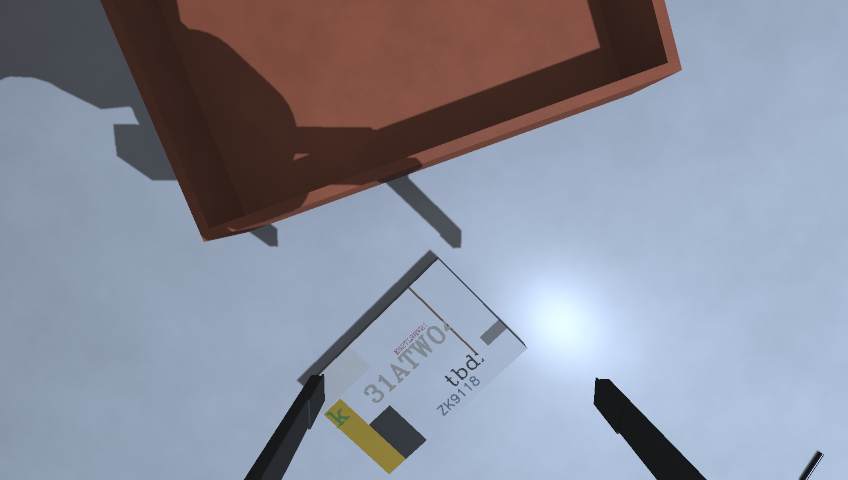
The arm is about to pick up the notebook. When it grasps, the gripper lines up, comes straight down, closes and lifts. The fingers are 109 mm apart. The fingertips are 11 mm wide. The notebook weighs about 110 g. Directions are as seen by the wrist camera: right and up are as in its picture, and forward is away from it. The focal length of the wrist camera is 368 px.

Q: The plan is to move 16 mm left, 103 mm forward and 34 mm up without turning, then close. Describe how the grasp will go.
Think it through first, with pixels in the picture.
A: Open fingertips: (341, 277) and (500, 278)
Their height above the table: 5 mm
Way in: clear.
The fingers overlap it by 6 mm from their tips.
They meet a corner or a slope.
That's too steep for friction to hold.
Answer: It slips out as the fingers close.
